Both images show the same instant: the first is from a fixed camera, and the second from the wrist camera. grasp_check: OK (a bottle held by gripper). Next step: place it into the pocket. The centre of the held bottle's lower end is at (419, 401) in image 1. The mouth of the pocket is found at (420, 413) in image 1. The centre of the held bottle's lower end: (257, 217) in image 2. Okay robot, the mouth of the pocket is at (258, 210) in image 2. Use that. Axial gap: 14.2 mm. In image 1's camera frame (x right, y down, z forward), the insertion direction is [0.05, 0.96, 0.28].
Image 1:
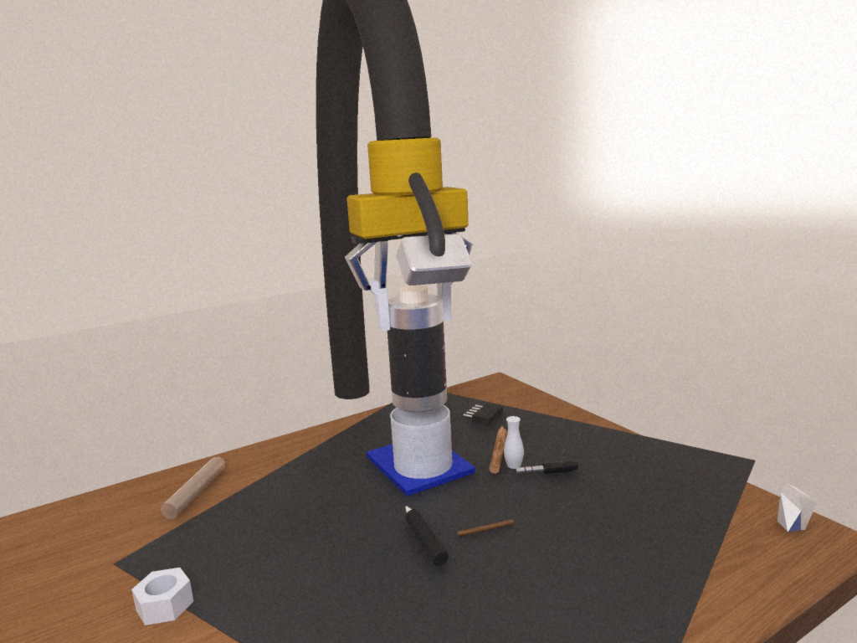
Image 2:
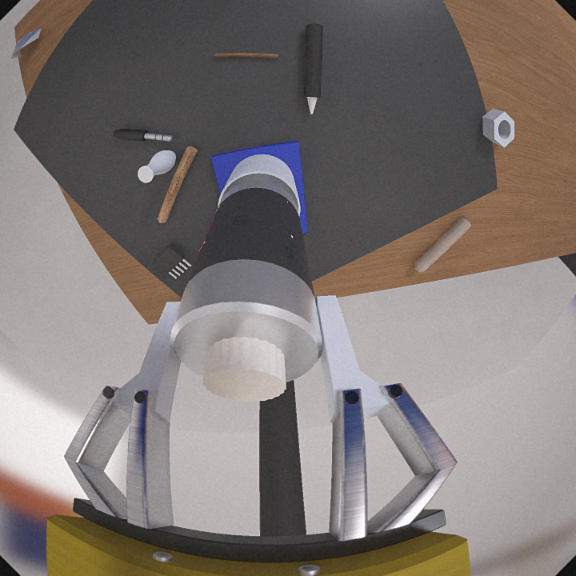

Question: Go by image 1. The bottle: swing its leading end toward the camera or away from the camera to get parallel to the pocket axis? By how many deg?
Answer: 0°
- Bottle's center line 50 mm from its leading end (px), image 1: (417, 357)
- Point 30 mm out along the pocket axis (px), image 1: (418, 387)
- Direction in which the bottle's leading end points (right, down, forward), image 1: [0.05, 0.96, 0.28]
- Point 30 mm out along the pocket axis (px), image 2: (256, 230)
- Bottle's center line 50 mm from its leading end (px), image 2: (253, 258)
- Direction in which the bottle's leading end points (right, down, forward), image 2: [-0.05, -0.69, 0.73]
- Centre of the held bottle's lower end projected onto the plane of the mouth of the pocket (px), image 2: (258, 209)
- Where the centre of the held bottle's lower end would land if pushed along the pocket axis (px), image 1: (420, 413)
